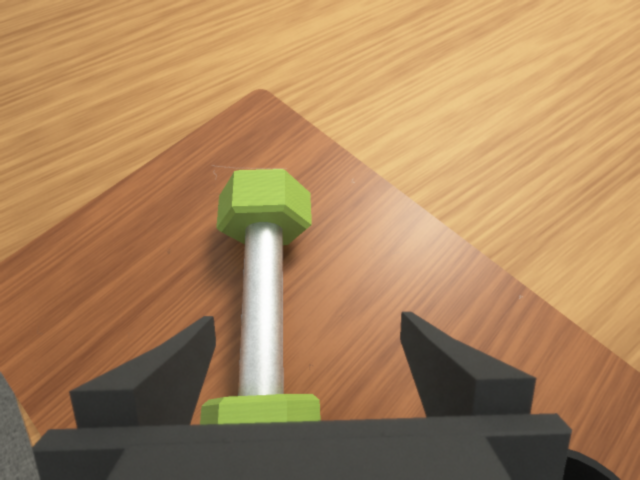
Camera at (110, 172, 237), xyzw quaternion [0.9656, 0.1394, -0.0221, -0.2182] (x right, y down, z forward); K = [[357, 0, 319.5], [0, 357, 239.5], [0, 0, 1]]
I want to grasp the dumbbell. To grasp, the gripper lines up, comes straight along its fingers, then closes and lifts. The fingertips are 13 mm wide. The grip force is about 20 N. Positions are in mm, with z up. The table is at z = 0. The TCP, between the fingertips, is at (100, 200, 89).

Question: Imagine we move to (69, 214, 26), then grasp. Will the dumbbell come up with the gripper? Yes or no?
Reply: Yes
